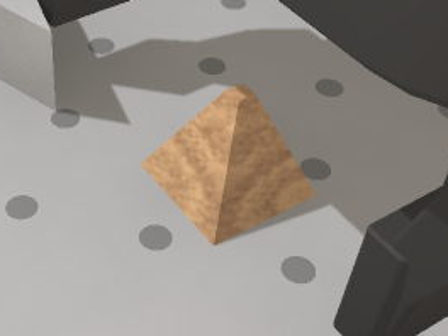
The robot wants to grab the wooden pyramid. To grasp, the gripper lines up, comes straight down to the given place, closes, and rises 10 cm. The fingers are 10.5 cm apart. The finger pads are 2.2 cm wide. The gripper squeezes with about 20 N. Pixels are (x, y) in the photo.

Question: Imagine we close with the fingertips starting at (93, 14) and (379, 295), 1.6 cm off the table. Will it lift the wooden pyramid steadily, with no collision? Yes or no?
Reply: Yes
